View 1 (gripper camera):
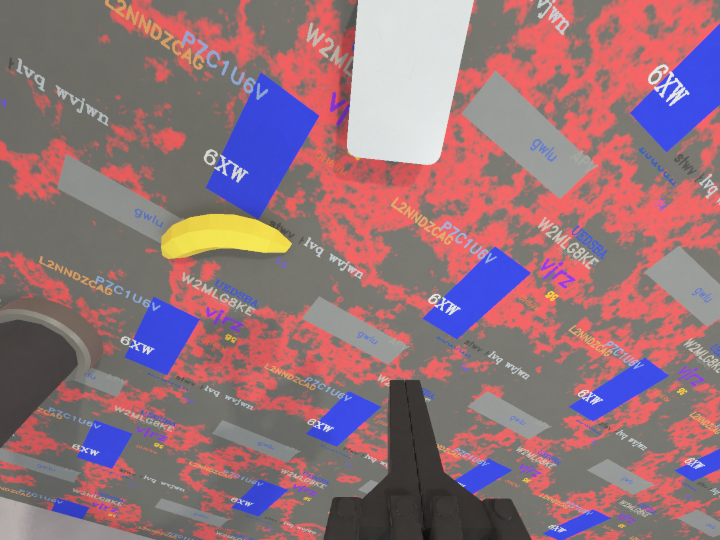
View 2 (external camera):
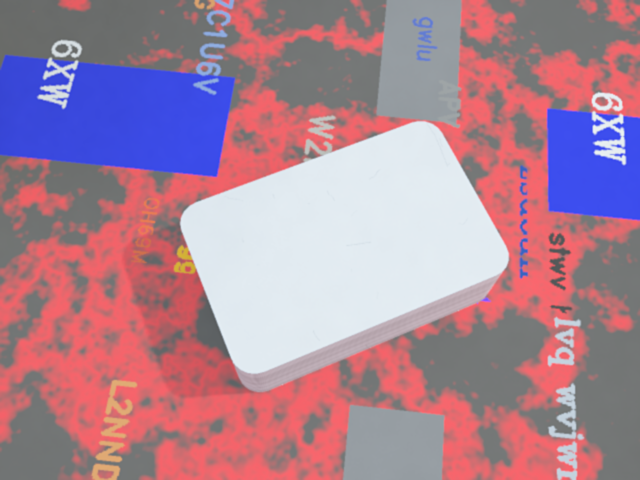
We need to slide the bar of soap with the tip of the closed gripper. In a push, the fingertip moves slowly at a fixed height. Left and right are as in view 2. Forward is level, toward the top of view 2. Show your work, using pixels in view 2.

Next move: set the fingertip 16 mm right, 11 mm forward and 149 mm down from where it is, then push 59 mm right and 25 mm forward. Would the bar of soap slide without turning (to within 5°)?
Center of mass: (341, 254)
Path: (81, 357) to (270, 283)
Looking along the push, its line passes 1 mm left of the center of mass.
That leaves almost no lever to turn it.
Answer: Yes.
